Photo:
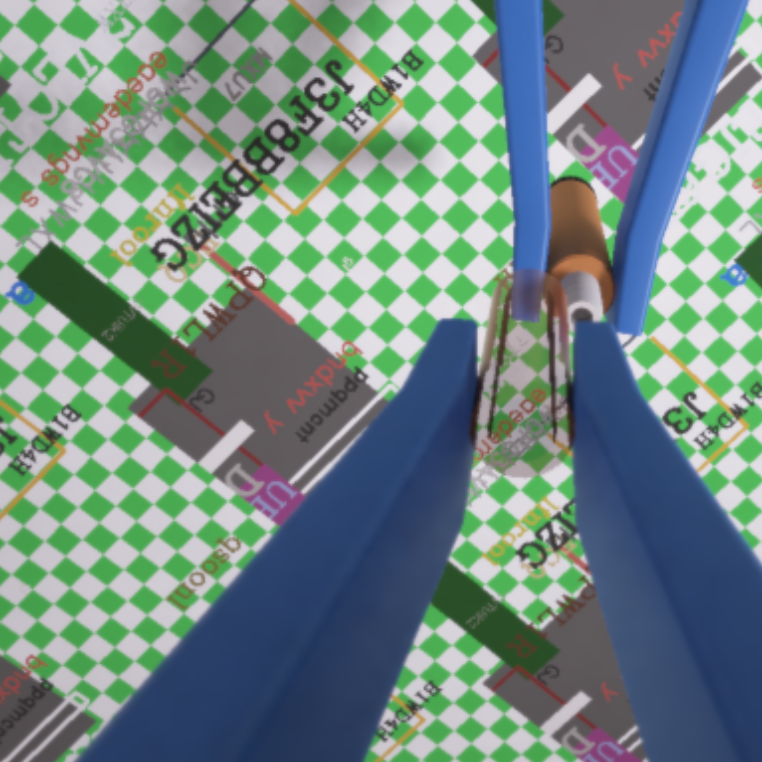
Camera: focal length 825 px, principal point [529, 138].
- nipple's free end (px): [581, 318]
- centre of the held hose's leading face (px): [529, 304]
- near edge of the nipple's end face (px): [581, 301]
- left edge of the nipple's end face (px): [564, 318]
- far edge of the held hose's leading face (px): [530, 339]
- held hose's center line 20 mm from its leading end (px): [526, 350]
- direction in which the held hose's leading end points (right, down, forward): [0.02, -0.19, 0.98]
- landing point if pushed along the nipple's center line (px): [529, 289]
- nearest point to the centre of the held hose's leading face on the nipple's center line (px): [583, 334]
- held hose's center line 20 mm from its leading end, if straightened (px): [526, 350]

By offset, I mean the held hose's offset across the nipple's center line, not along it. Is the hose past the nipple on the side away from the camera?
No
